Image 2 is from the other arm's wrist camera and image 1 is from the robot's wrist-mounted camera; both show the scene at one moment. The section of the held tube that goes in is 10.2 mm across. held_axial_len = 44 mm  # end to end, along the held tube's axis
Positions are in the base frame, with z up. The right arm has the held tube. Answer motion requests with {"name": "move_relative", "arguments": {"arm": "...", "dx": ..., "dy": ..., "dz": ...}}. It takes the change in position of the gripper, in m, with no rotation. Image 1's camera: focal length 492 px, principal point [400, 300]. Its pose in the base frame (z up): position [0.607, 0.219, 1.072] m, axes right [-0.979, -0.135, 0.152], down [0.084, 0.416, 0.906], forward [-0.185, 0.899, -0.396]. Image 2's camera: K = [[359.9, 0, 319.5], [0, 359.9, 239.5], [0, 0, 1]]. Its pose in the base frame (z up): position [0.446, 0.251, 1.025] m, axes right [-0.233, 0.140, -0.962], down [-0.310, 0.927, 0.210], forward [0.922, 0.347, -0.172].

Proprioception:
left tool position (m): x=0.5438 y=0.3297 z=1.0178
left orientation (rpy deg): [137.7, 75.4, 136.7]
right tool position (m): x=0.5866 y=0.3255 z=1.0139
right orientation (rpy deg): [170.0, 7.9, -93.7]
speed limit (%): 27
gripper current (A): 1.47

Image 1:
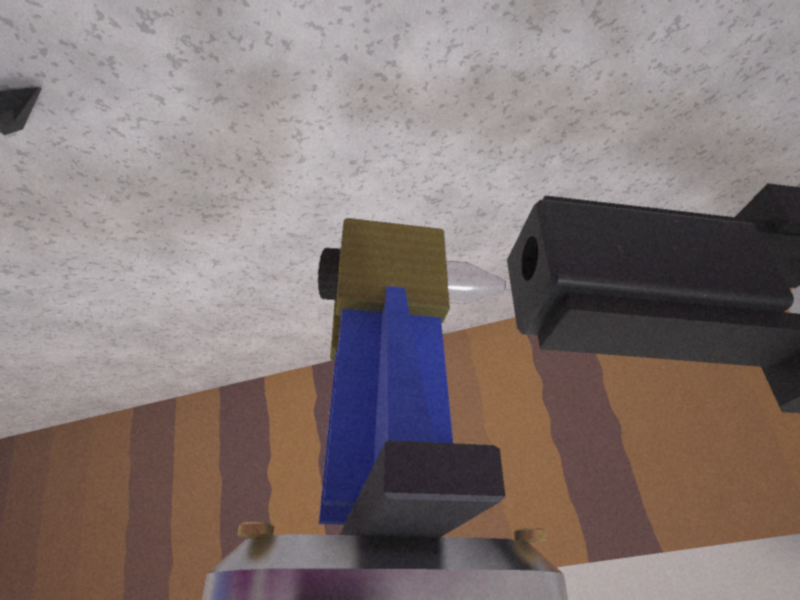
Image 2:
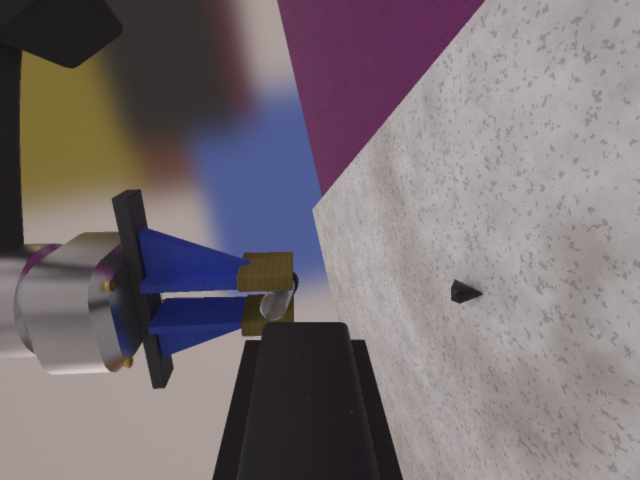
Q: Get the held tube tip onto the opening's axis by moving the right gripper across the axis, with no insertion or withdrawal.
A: {"name": "move_relative", "arguments": {"arm": "right", "dx": -0.0024, "dy": 0.0075, "dz": -0.0126}}
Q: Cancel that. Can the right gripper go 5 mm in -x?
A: {"name": "move_relative", "arguments": {"arm": "right", "dx": -0.0050, "dy": 0.0000, "dz": 0.0000}}
